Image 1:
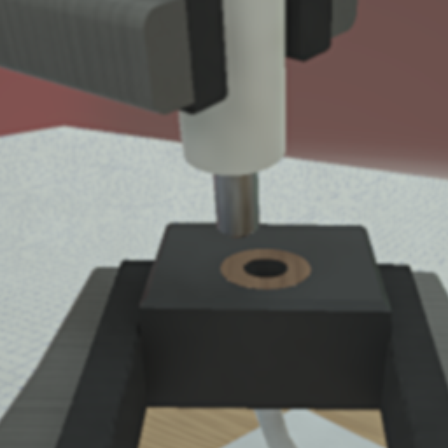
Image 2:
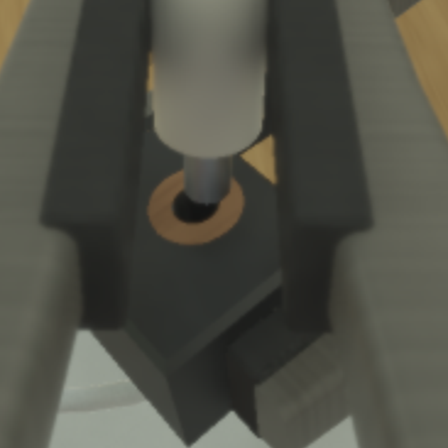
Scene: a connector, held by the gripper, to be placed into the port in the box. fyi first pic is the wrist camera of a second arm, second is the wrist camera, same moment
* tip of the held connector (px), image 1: (238, 229)
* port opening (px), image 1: (265, 268)
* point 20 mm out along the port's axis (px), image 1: (268, 115)
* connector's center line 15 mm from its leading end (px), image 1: (232, 118)
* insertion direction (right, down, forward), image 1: [-0.02, 0.87, 0.49]
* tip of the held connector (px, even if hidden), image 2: (207, 191)
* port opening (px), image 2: (195, 204)
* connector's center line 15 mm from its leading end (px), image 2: (208, 91)
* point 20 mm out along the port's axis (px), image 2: (168, 87)
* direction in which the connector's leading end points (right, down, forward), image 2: [-0.01, 0.84, 0.55]
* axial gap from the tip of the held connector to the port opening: 5.4 mm
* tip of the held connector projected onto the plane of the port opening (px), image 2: (213, 220)
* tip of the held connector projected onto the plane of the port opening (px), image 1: (238, 267)

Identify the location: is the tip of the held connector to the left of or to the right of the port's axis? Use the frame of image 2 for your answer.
right

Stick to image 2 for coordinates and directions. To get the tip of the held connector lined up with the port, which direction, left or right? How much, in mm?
left, 1.7 mm

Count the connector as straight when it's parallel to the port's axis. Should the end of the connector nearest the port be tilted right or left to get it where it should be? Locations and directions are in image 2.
right

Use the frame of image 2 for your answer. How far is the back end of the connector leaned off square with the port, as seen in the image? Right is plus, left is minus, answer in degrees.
9°

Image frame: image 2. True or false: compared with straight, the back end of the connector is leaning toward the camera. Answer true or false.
false

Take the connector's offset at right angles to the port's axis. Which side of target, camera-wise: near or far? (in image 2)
Near.

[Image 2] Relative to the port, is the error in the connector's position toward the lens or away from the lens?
Toward the lens

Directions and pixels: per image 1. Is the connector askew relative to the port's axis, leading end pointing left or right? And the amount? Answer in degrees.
right, 2°

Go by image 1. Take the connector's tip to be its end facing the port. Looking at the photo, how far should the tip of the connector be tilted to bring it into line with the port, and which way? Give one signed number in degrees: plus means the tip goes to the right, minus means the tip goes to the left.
-2°
